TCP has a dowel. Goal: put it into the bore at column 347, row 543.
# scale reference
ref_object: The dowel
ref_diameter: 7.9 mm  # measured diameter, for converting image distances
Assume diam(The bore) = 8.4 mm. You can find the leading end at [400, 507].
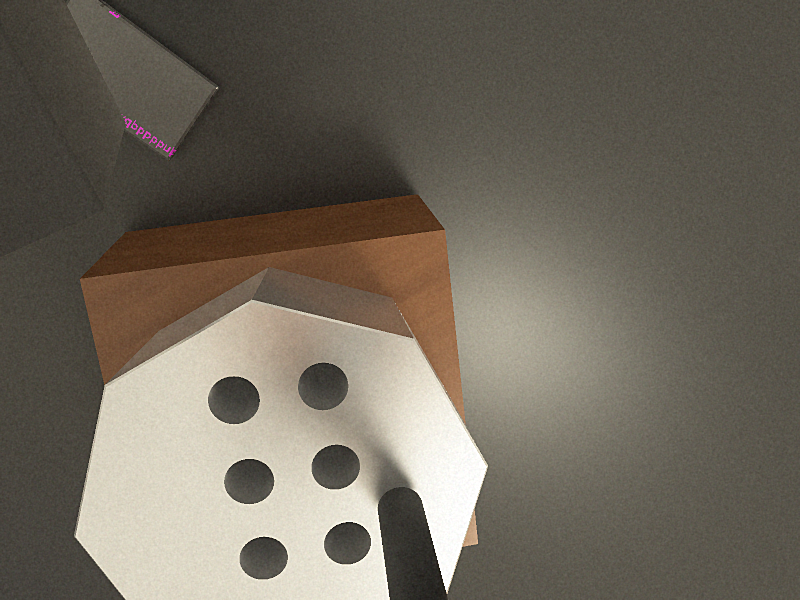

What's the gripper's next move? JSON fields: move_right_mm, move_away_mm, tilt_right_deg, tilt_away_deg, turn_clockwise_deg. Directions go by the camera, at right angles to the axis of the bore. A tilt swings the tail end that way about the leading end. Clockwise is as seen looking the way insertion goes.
{"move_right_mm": -10.0, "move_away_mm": 6.5, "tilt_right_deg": 1, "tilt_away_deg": -1, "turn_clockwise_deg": 0}
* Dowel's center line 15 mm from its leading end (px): [410, 560]
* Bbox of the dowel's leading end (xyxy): [377, 487, 422, 528]
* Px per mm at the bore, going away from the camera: 5.1
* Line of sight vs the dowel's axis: 31°
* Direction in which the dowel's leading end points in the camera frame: [-0.11, -0.22, 0.97]
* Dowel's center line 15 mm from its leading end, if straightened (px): [412, 559]
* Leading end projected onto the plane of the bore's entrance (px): [398, 501]
